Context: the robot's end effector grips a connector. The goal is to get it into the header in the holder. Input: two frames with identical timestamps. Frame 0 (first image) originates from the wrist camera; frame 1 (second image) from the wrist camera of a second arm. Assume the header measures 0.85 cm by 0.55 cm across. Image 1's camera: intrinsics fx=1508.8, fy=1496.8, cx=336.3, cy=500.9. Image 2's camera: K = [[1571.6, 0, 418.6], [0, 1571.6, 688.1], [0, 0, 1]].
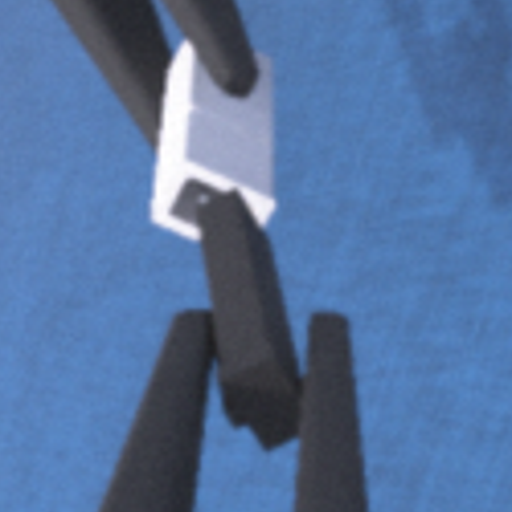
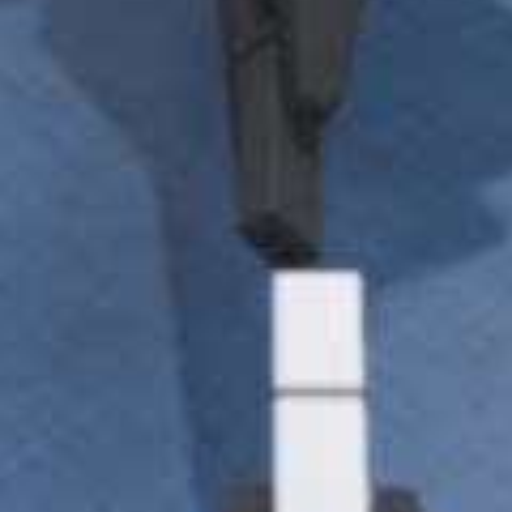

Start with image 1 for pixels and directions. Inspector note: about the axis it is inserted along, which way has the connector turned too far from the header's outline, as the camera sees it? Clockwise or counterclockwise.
clockwise
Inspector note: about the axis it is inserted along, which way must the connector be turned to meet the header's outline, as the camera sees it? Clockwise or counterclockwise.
counterclockwise
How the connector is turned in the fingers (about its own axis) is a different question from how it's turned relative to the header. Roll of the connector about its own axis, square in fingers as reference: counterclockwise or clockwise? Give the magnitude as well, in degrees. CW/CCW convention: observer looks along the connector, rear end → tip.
Counterclockwise, 25°
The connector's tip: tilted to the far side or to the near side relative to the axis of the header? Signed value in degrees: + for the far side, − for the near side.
-4
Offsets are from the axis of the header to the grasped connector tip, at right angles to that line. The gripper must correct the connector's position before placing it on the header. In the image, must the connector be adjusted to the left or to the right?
To the left
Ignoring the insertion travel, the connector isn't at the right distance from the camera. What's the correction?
Move it farther from the camera.
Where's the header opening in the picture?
(213, 210)
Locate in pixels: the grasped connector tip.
(232, 223)
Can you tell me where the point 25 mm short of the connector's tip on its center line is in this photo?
(263, 376)
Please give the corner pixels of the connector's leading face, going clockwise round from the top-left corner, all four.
(192, 205), (236, 183), (272, 241), (229, 262)
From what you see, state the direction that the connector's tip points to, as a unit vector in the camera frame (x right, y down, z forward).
[-0.16, -0.68, 0.71]
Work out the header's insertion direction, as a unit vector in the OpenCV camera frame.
[-0.04, -0.63, 0.78]
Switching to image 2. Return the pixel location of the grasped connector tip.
(279, 246)
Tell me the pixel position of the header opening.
(317, 310)
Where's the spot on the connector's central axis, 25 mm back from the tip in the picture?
(282, 87)
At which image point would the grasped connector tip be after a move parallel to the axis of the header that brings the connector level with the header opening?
(279, 315)
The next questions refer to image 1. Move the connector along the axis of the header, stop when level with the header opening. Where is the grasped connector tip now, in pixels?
(233, 186)
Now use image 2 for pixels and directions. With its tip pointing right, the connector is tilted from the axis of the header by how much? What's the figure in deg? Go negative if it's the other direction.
-1
